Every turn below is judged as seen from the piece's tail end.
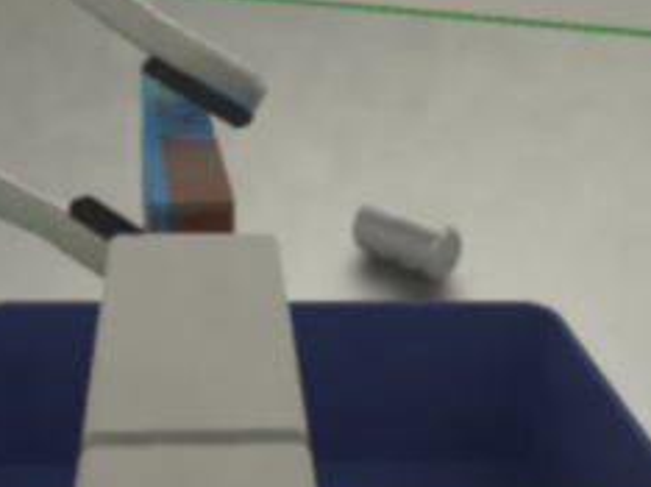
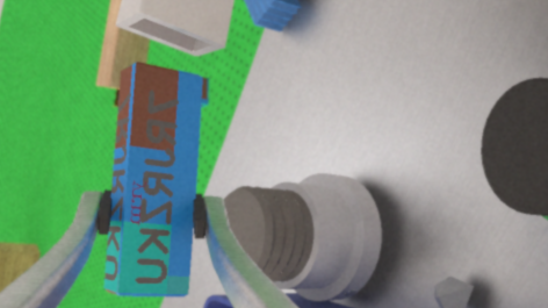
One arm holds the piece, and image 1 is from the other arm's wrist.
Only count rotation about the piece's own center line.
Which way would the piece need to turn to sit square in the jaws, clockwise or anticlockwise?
Anticlockwise
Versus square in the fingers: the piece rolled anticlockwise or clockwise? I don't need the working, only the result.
Clockwise
